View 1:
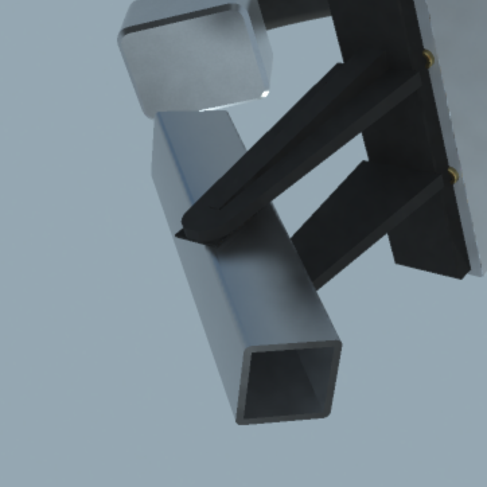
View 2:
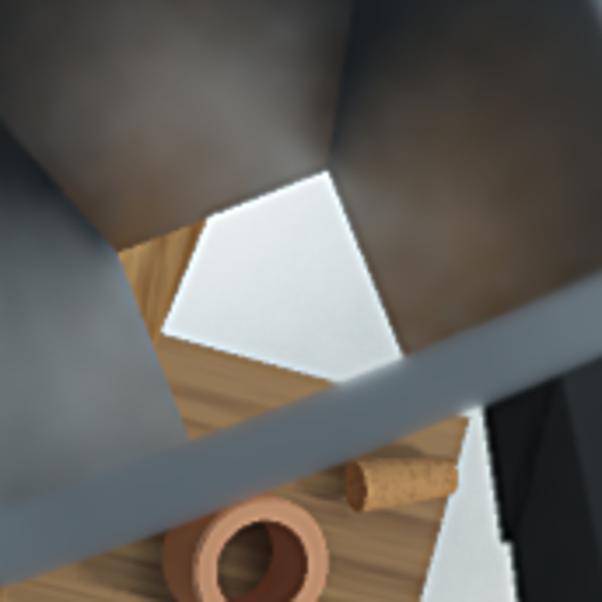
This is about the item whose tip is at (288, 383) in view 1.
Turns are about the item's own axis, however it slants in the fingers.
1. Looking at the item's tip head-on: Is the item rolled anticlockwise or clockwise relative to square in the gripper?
Clockwise
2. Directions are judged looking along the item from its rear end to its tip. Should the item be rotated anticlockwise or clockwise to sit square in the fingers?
Clockwise
